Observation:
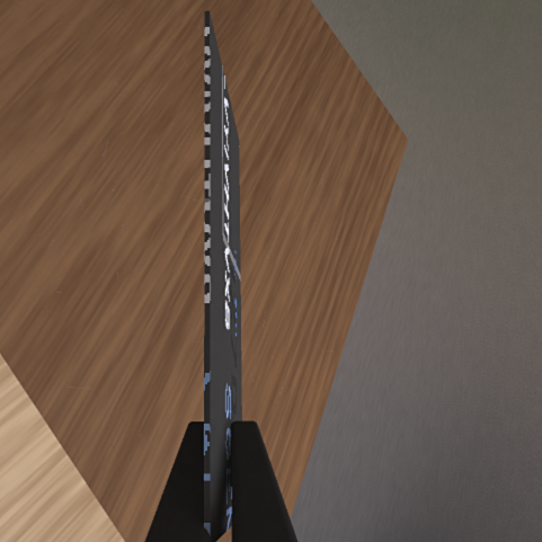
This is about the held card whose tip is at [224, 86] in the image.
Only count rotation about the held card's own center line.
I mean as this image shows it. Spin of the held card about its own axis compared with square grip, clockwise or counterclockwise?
Counterclockwise
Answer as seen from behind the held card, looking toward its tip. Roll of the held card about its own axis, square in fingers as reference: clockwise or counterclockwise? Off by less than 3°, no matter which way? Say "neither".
Counterclockwise
